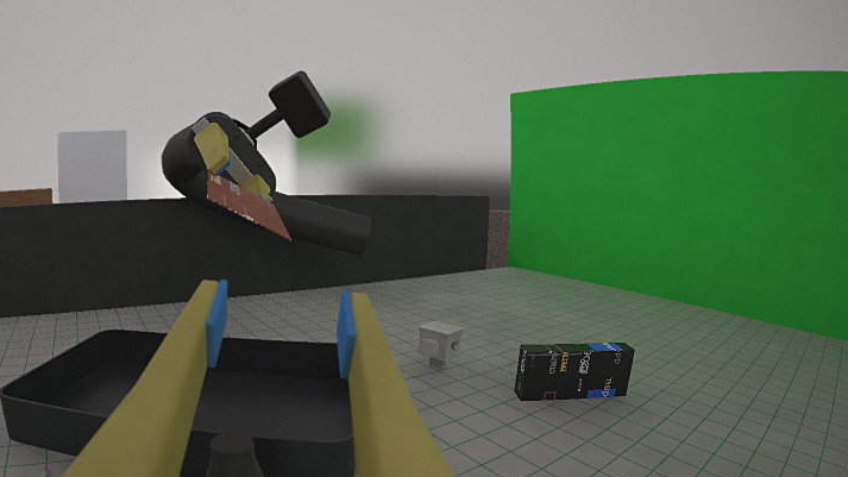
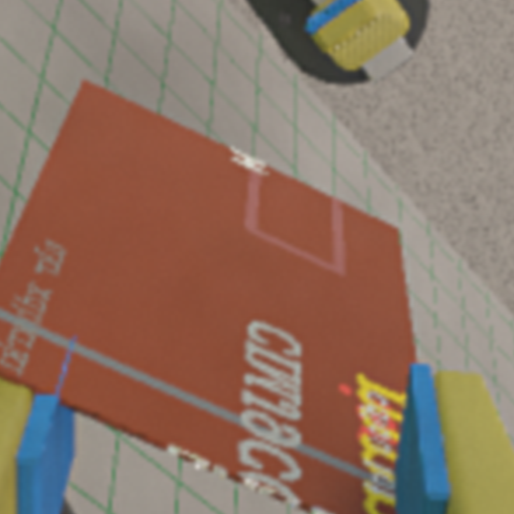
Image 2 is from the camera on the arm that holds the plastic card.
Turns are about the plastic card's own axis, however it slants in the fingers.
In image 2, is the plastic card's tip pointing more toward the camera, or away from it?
away
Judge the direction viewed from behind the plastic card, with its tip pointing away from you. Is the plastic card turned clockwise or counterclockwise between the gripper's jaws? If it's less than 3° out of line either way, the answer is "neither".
clockwise
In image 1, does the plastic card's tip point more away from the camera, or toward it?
toward
